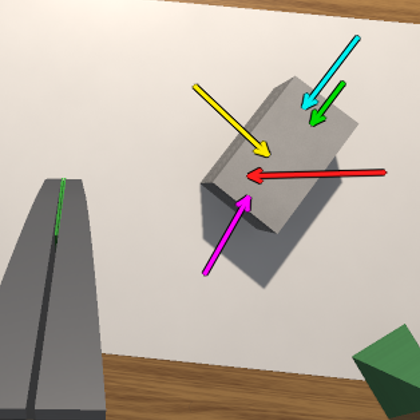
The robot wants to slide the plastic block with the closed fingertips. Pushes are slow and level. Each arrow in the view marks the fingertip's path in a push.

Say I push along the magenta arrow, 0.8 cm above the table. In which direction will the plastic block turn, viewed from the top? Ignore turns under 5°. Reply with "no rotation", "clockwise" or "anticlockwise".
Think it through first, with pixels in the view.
The push goes from [205, 273] to [248, 197].
In the view, it goes mostly up.
The center of mass is at [275, 155]. Projected to the push's height, it's at [270, 156].
The push's line passes through the center of mass.
Pushing up, through the center of mass, slides it with almost no turn.
Answer: no rotation
